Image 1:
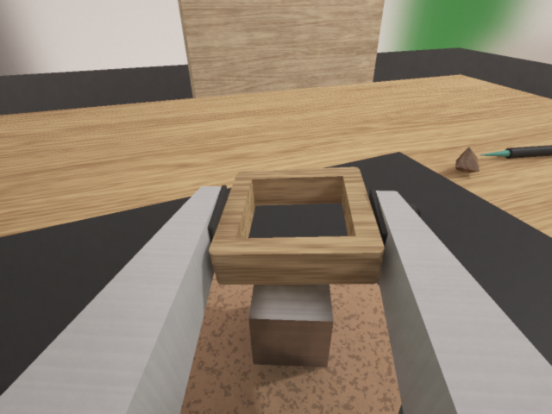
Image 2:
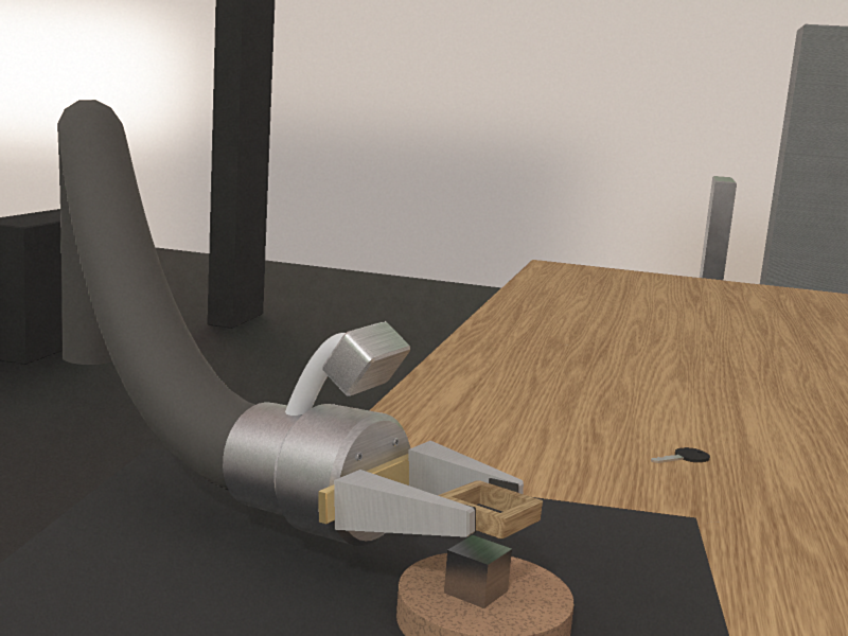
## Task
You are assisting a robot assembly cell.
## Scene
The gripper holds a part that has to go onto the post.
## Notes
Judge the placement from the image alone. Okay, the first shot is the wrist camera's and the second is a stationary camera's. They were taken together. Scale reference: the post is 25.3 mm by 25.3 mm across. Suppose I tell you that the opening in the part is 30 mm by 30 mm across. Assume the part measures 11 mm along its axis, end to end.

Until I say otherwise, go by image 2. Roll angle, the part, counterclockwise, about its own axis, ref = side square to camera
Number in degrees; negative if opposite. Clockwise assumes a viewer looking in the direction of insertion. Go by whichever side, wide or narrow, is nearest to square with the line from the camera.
-29
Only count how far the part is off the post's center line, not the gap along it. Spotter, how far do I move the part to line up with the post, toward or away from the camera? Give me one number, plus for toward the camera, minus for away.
-3.3 mm
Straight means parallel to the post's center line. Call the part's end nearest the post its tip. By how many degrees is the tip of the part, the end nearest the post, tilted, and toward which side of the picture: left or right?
2° to the left
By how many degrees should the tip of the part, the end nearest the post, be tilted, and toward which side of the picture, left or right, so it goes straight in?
2° to the right
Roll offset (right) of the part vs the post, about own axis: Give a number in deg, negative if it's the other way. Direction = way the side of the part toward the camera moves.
-1
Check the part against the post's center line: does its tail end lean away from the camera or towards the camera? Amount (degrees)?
4° away
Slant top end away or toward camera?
toward
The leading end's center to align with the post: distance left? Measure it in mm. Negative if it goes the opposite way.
2.8
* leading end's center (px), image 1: (297, 232)
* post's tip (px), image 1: (291, 286)
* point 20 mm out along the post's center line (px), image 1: (292, 240)
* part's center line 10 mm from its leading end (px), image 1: (295, 205)
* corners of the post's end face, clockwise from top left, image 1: (257, 258), (326, 260), (333, 321), (248, 318)
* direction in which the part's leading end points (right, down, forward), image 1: [0.08, 0.84, 0.54]
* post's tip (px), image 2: (479, 549)
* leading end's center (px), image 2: (488, 517)
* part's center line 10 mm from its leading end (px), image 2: (490, 499)
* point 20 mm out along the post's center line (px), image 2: (483, 514)
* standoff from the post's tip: 20.0 mm
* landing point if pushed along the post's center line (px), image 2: (484, 552)
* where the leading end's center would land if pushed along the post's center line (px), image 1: (296, 277)
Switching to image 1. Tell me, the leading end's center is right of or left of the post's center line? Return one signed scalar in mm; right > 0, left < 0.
1.5
